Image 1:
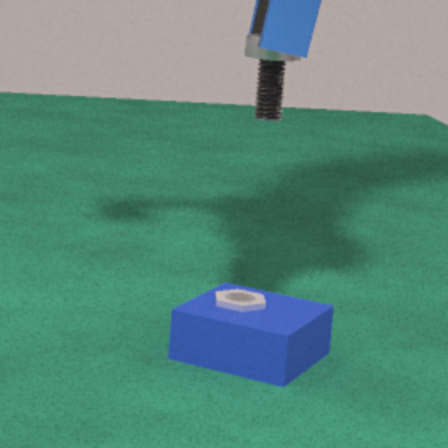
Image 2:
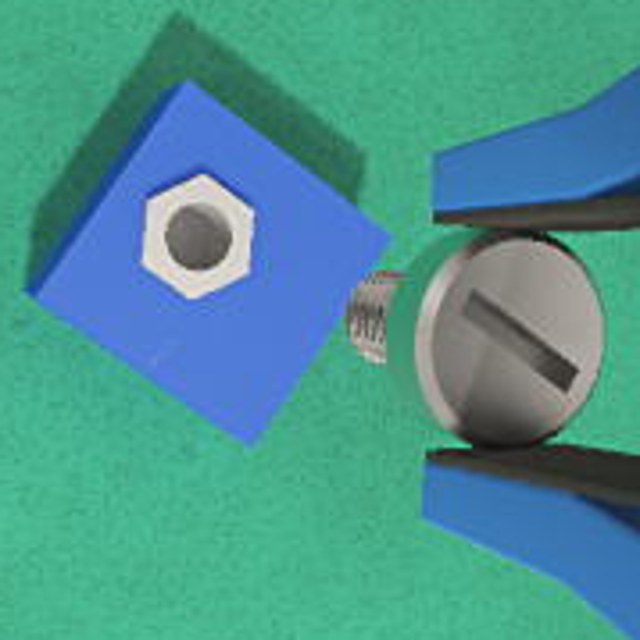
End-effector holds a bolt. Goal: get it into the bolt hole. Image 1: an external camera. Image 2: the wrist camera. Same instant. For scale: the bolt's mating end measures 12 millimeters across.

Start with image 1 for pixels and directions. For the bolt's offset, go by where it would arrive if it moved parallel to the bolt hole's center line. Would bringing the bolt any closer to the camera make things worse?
Yes

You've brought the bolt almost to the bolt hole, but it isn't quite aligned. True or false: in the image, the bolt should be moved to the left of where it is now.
True

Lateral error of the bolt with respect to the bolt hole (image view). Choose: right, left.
Right

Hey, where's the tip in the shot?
(267, 119)

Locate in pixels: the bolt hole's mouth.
(240, 297)

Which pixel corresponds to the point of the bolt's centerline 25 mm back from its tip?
(272, 58)

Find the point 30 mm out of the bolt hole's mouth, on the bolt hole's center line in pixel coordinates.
(245, 228)

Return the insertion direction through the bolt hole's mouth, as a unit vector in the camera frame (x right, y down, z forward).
[-0.07, 0.99, 0.14]

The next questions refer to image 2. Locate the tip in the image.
(385, 316)

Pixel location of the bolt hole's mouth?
(198, 236)

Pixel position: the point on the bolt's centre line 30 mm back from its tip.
(501, 338)

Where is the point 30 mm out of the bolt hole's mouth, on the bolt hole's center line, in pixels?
(246, 238)

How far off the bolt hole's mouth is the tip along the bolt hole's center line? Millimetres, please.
77.8 mm

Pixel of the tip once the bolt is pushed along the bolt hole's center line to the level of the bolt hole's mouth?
(216, 285)

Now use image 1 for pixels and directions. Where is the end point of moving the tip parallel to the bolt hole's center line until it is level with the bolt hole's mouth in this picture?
(252, 304)
